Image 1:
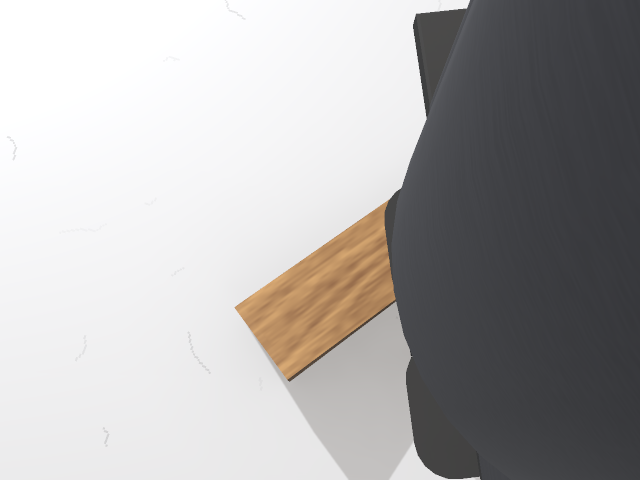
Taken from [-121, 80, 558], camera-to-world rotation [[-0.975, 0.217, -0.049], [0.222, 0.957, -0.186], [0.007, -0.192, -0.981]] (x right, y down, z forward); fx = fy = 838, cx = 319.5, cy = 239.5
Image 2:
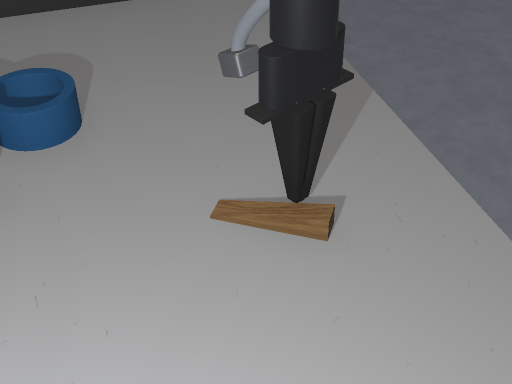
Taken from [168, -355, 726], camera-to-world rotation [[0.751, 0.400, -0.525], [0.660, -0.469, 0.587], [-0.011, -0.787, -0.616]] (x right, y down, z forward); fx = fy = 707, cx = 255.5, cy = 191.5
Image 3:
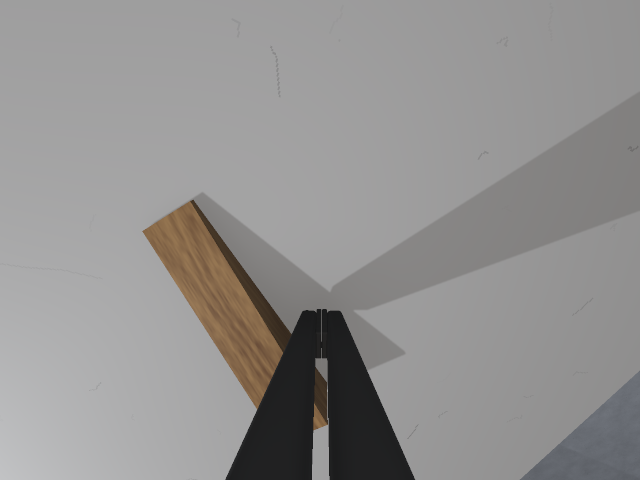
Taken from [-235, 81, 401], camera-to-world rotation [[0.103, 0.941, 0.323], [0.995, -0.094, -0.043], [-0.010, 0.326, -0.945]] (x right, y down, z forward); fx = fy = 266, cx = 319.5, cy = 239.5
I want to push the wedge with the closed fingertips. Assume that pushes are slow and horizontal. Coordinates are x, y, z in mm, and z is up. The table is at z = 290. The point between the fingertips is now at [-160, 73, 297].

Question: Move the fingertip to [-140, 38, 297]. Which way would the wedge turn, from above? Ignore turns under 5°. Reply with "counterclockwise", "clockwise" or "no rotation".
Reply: clockwise

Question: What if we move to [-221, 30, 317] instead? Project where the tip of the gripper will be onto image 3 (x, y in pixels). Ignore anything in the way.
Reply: [171, 210]
